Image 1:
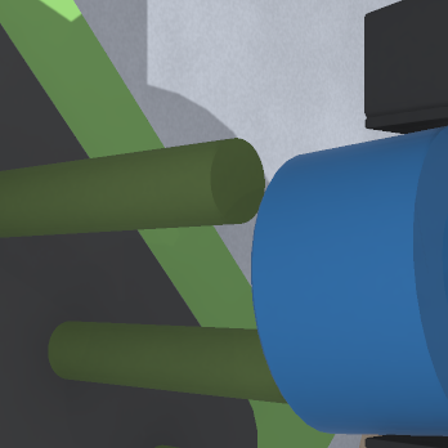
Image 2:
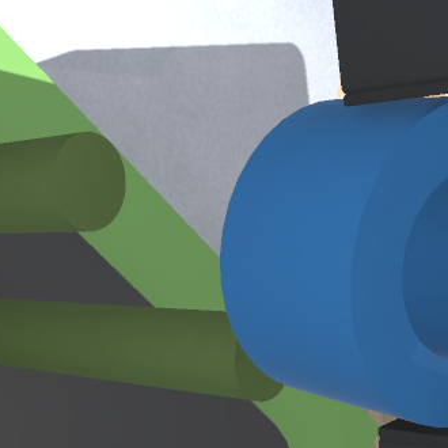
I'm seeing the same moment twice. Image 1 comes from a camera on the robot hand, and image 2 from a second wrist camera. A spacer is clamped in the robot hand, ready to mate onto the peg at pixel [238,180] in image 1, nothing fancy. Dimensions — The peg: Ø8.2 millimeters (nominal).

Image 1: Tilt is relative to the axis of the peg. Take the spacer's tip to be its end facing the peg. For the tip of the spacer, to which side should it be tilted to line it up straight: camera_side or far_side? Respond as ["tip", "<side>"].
["tip", "far_side"]
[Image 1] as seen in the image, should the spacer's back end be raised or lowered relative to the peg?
it should be lowered.
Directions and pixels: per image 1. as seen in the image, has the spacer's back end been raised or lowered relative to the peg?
it's been raised.
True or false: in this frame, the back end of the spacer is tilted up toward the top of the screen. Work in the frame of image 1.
True
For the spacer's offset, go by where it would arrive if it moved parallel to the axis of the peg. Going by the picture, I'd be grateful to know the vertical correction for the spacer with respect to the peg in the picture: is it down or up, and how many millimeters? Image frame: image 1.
Up, 10.5 mm
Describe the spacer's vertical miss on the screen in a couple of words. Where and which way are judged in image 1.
Too far down
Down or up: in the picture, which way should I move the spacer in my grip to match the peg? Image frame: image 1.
up
